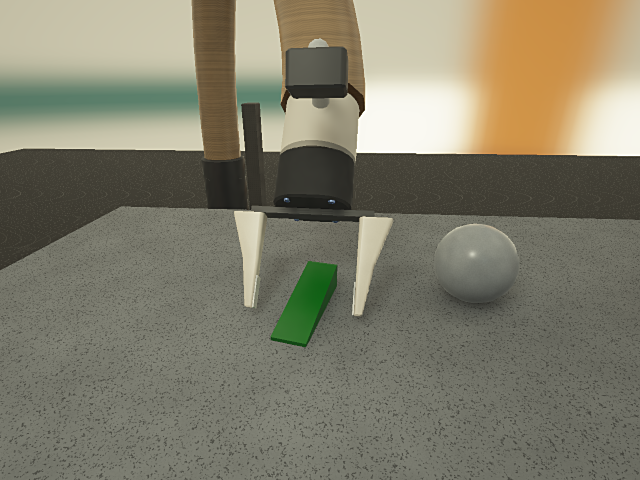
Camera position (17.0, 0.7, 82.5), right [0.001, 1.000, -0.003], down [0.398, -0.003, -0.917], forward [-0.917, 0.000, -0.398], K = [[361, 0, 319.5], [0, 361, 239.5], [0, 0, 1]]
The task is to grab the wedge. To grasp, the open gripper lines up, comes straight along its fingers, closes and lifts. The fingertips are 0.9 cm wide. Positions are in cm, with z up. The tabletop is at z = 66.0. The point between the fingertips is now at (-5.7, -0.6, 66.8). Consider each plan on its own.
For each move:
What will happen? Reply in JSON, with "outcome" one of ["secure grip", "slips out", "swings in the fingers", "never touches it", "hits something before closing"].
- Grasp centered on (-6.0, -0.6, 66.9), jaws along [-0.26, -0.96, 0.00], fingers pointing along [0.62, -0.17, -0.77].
{"outcome": "secure grip"}
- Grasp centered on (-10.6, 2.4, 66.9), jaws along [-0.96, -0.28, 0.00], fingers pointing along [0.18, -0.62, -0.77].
{"outcome": "slips out"}
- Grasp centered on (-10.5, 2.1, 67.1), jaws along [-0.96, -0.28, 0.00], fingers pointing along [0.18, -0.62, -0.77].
{"outcome": "slips out"}
